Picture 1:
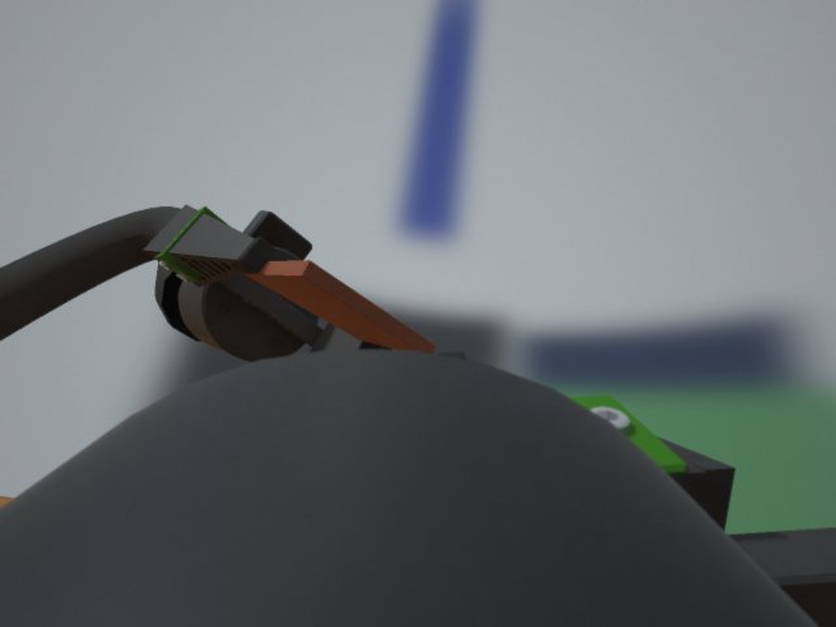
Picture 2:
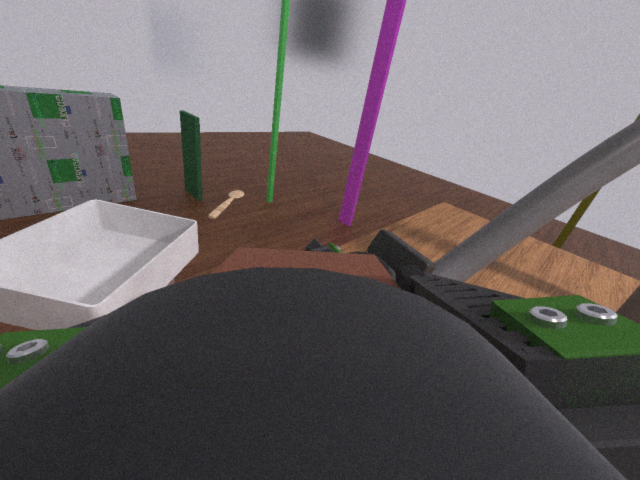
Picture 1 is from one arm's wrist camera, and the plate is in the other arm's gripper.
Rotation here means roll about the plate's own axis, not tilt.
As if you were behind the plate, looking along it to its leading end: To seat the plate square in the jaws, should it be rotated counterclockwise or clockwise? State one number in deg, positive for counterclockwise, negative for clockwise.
7
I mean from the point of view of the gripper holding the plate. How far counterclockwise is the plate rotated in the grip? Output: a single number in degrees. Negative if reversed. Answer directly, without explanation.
-7
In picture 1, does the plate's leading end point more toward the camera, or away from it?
Toward
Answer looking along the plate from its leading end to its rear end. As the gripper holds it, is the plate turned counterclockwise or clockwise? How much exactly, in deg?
Counterclockwise, 7 degrees
